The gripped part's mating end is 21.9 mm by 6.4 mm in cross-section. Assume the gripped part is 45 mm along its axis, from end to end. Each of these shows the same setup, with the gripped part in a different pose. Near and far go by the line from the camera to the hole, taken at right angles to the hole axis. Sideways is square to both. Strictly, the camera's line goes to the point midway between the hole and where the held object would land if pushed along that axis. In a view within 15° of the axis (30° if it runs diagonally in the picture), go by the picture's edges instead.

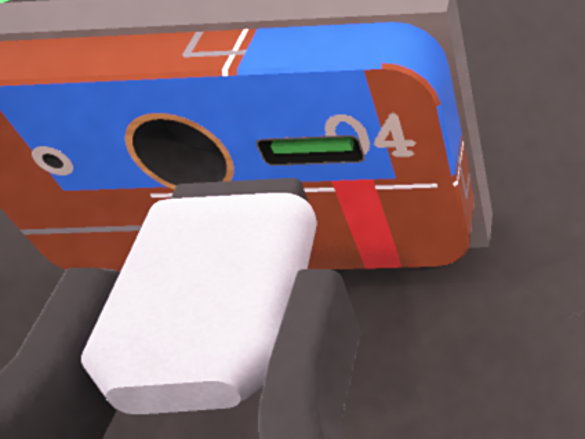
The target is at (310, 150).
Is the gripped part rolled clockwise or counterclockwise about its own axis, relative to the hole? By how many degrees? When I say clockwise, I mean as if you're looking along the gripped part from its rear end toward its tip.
clockwise, 3 degrees
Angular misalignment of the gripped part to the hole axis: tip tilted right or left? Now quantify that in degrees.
left, 3 degrees
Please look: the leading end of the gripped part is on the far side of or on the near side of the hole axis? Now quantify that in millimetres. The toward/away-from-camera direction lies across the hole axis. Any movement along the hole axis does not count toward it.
near side, 9.9 mm
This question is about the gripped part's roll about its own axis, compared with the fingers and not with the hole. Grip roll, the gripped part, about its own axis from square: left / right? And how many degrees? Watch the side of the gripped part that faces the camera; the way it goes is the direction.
0 degrees
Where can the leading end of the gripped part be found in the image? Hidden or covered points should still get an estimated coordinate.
(243, 194)
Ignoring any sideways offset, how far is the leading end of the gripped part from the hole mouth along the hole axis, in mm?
28.9 mm

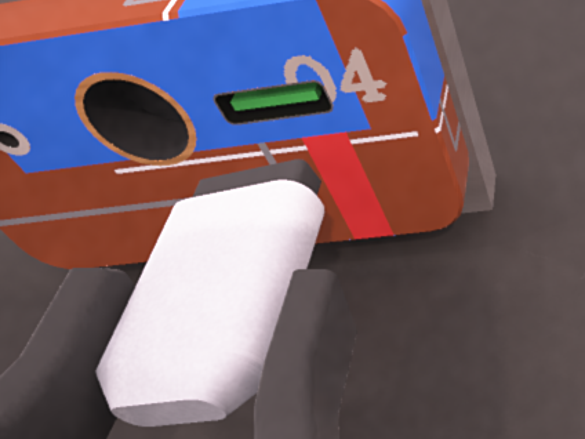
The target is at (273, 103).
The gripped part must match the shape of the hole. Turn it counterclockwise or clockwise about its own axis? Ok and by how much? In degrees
clockwise, 8 degrees
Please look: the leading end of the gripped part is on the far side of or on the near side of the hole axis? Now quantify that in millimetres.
near side, 2.4 mm
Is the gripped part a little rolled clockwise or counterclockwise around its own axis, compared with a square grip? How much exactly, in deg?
counterclockwise, 17 degrees
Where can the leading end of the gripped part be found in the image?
(260, 181)
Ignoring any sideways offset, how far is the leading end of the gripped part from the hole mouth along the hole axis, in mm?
23.5 mm
